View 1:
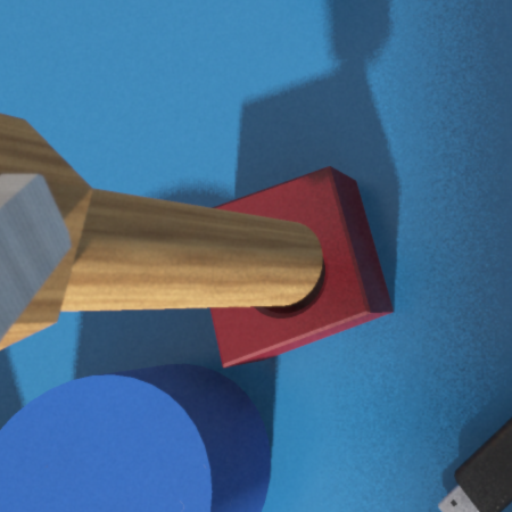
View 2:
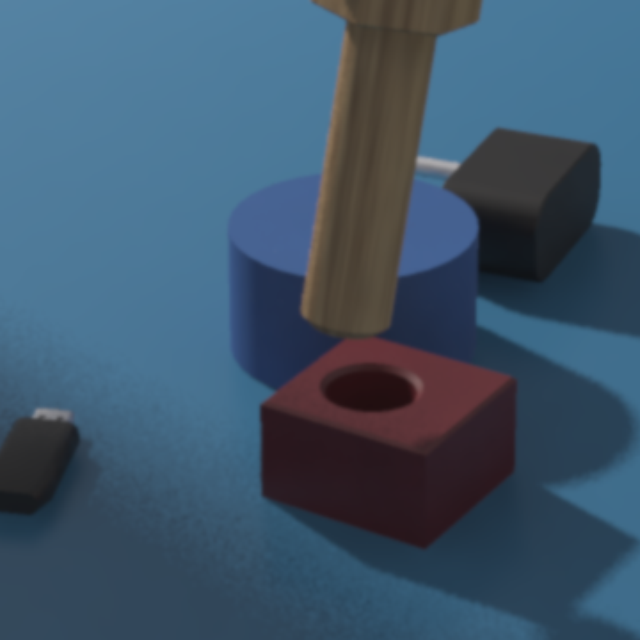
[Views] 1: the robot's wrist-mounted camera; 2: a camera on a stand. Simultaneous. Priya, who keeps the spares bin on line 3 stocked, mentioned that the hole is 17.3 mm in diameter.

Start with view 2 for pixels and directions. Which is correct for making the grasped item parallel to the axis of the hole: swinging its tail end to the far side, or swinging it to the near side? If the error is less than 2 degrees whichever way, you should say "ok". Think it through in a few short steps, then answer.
If it were straight, the grasped item would be seen about 62° from end-on
It's seen about 70° from end-on
Its tail end leans 70 - 62 = 8° to the far side, so its tip points to the near side
Answer: Near side
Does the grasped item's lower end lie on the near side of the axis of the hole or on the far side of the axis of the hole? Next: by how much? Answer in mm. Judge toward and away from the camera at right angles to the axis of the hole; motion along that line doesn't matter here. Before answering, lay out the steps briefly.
View 2: tip at (343, 327), hole at (371, 387)
View 1: tip at (291, 263), hole at (285, 273)
Let g be the gap along the axis, d the offset away from view 2's camera, and s the offset to the right in view 2
s ≈ -5.0 mm
In view 2 it looks 11.0 mm out along the axis: 0.88 g + 0.48 d = 11.0
In view 1 it looks -2.2 mm across the axis (down is positive): 0.83 d - 0.55 s = -2.2
Solving: g = 15.8 mm, d = -6.0 mm
Answer: Near side, 6.0 mm
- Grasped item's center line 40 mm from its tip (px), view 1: (130, 252)
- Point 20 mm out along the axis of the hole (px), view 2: (371, 292)
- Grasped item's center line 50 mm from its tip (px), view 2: (385, 68)
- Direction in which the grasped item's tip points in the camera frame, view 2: [-0.10, 0.94, 0.31]
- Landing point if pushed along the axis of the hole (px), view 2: (344, 402)
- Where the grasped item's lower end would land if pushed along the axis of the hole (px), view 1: (319, 267)
